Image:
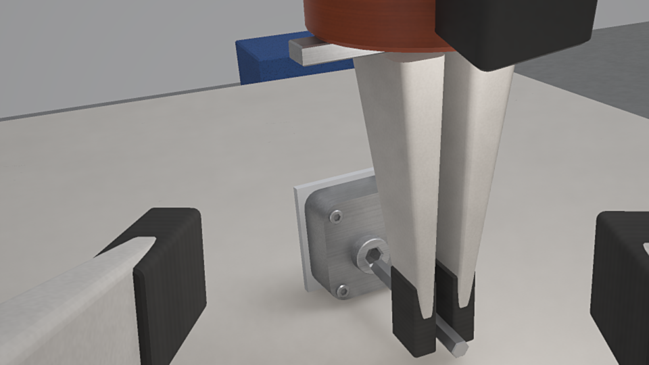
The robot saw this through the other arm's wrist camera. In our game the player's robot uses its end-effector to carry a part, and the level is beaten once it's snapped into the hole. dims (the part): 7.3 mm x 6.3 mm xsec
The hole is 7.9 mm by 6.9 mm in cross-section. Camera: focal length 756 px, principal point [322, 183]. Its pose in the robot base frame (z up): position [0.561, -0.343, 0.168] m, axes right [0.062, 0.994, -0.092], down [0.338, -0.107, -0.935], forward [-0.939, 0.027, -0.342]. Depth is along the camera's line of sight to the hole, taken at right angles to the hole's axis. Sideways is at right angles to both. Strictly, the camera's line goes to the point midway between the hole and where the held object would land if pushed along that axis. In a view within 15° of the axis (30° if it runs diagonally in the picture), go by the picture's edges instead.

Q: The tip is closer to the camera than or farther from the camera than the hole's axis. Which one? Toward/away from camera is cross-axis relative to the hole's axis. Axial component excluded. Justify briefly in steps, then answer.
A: Tip at [377, 265], hole at [374, 256]
Gap along the axis ≈ 3.2 mm
Pushed straight in, it lands at [374, 263]
Its miss has a component of 4.0 px farther from the camera
Scale that way ≈ 1.85 px/mm
Offset = 4.0 / 1.85 = 2.2 mm
=> Farther

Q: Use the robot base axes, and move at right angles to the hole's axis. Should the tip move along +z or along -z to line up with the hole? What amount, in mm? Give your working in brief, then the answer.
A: Move down in the image ≈ -2.2 mm, along [0.27, -0.68, -0.68]
Move farther from the camera ≈ -2.1 mm, along [-0.25, 0.63, -0.74]
z: -2.2 × -0.68 + -2.1 × -0.74 = 3.1 mm
=> +z, 3.1 mm

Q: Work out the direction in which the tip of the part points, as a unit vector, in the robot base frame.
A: [-0.95, -0.32, 0.07]

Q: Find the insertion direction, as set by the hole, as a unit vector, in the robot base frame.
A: [-0.93, -0.37, 0.00]

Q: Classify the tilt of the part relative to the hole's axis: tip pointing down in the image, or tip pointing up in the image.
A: Up

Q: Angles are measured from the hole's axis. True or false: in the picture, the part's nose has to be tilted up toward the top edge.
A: False

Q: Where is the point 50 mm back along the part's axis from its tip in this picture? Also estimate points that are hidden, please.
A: [436, 325]

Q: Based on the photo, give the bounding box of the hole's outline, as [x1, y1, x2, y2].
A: [366, 248, 381, 264]

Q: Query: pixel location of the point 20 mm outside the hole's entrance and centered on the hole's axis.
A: [397, 274]

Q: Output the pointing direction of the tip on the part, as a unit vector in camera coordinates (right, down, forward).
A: [-0.38, -0.35, 0.85]

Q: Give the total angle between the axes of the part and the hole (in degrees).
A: 5 degrees
